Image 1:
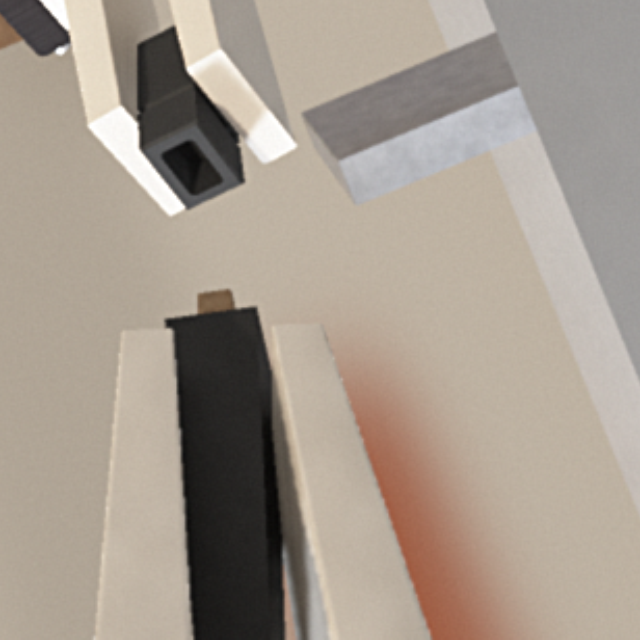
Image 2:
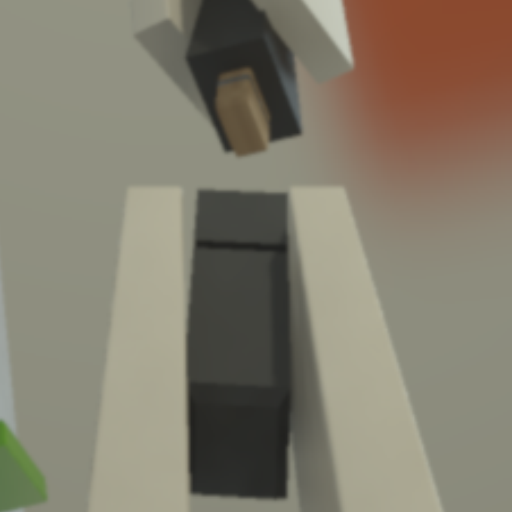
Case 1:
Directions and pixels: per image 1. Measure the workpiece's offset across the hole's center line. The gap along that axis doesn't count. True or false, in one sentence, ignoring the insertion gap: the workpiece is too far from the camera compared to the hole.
True, it is too far from the camera.
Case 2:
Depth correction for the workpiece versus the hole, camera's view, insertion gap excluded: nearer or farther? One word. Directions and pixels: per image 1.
nearer
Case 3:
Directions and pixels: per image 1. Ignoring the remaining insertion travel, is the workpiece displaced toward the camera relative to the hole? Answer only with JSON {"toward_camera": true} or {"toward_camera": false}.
{"toward_camera": false}
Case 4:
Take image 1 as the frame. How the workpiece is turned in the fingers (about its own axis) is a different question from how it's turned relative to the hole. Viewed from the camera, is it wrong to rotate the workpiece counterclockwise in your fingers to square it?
Yes
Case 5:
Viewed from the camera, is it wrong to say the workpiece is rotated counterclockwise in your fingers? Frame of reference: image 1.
No
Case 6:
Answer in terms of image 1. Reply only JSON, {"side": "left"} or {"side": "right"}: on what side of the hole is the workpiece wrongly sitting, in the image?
{"side": "right"}
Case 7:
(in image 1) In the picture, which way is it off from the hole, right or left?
right
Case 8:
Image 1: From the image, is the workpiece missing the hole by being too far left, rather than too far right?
No
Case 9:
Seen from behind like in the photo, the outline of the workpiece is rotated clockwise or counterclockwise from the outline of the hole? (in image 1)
clockwise
